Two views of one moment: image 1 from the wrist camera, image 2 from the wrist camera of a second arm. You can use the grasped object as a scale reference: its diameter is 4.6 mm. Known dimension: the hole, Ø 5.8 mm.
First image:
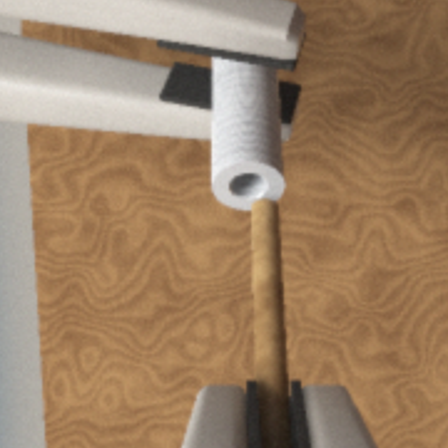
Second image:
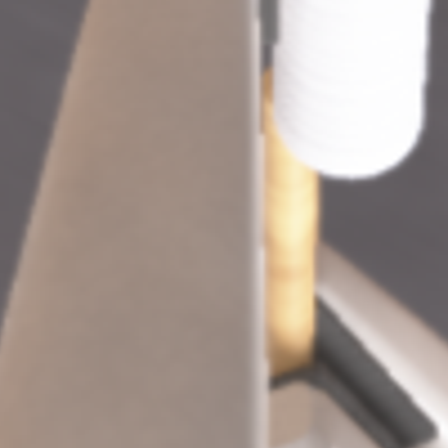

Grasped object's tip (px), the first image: (264, 204)
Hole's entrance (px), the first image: (248, 186)
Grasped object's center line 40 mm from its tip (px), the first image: (274, 433)
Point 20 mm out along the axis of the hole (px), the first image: (251, 290)
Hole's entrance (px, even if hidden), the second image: (346, 108)
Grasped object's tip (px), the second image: (290, 79)
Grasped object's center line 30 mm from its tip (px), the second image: (286, 308)
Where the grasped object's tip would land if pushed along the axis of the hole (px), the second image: (290, 78)
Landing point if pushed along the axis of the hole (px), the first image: (264, 204)

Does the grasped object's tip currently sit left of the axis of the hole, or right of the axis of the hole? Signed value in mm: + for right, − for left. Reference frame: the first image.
2.5

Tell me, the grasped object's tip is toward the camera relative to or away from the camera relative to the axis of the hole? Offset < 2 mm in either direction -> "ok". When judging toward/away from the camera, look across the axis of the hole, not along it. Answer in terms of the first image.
Away

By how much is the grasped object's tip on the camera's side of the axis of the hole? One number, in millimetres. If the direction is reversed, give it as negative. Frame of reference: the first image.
-4.5
